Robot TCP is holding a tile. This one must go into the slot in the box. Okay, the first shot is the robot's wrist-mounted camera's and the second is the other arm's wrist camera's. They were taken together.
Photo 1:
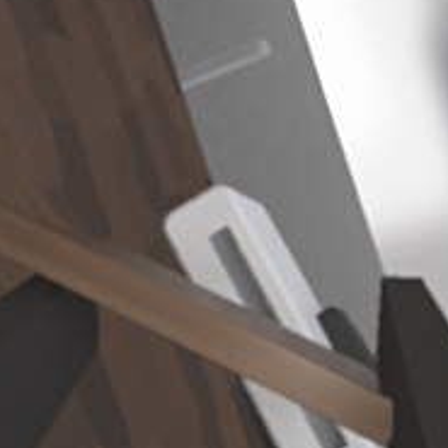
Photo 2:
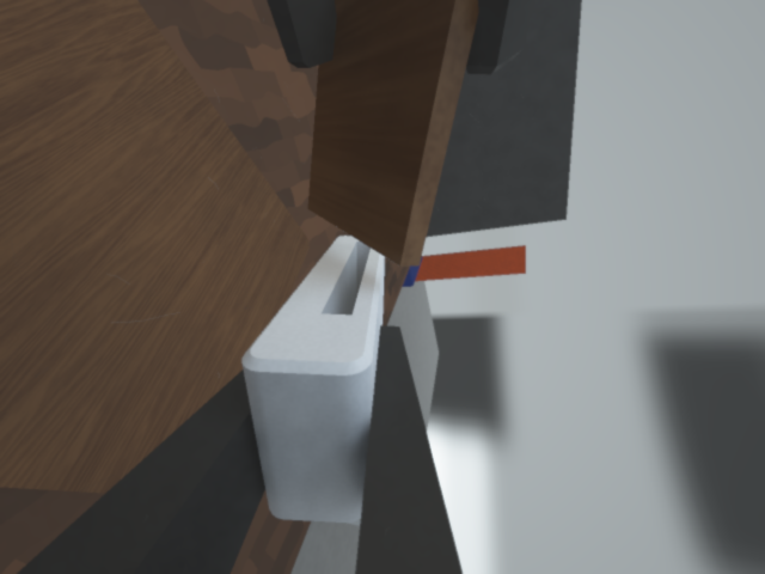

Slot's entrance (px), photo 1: (275, 337)
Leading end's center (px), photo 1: (246, 321)
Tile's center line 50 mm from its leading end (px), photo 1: (205, 321)
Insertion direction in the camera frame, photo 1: [0.13, 0.14, 0.98]
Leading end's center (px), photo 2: (350, 230)
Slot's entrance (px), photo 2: (355, 266)
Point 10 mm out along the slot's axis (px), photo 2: (354, 234)
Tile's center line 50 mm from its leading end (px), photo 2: (375, 38)
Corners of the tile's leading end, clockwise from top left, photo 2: (307, 209), (321, 210), (419, 266), (400, 267)
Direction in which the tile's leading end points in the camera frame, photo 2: [-0.17, 0.91, 0.38]
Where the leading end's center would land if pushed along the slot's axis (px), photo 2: (350, 259)
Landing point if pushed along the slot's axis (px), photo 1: (255, 318)

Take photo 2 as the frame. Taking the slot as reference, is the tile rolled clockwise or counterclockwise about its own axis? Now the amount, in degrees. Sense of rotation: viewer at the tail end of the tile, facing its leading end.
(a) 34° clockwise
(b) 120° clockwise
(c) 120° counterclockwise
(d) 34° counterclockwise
d

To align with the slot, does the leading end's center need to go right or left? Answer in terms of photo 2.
Right

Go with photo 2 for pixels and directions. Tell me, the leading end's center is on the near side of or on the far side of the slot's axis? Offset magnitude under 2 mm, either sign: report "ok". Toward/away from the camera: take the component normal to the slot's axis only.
Far side

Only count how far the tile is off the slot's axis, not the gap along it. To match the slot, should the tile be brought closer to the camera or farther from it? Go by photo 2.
Closer

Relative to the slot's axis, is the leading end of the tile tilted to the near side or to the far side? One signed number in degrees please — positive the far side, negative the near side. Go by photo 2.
+1

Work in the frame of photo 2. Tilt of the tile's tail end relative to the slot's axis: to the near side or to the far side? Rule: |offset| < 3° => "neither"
neither

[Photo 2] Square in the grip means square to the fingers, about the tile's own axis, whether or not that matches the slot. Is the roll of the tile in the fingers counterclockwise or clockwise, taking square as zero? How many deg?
Clockwise, 24°

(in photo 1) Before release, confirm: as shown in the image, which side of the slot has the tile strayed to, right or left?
Left

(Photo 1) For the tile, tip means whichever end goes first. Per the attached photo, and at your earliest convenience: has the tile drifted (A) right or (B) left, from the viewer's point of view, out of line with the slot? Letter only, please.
B
